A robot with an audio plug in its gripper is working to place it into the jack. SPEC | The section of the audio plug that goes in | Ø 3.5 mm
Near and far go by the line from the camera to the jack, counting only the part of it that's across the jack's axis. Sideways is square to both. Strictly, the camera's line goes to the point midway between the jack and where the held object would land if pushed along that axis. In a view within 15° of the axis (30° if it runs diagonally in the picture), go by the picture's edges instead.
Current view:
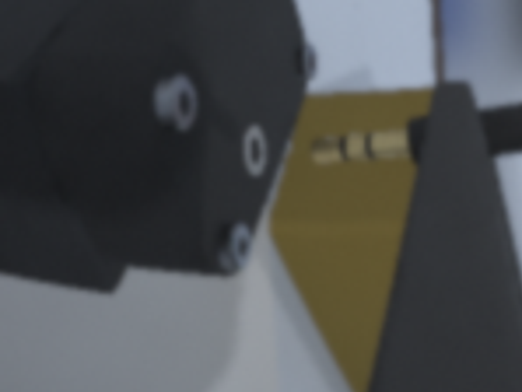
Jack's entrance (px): [255, 150]
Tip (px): [314, 150]
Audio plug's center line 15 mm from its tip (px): [422, 141]
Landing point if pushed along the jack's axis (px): [255, 150]
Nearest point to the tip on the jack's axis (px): [314, 150]
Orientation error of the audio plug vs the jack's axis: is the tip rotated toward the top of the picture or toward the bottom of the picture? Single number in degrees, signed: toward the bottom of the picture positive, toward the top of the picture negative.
3
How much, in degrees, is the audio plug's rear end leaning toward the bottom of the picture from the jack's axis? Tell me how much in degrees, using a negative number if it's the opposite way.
-3
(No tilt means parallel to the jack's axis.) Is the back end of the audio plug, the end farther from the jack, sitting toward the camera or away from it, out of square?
Toward the camera
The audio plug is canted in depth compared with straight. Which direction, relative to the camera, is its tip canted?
Away from the camera
